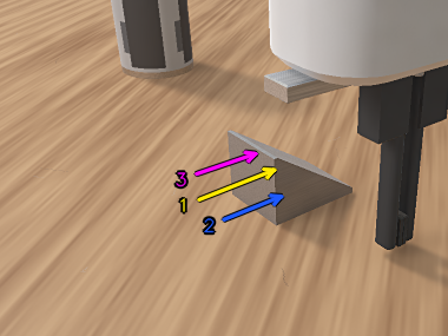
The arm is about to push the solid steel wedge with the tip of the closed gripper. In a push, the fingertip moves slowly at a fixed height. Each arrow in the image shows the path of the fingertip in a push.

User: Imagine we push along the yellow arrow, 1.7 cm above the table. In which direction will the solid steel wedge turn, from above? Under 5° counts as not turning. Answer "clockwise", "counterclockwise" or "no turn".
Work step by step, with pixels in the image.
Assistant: The push goes from (199, 199) to (274, 170).
In the image, it goes mostly right.
The center of mass is at (281, 176). Projected to the push's height, it's at (281, 167).
The push's line passes through the center of mass.
Pushing right, through the center of mass, slides it with almost no turn.
Answer: no turn
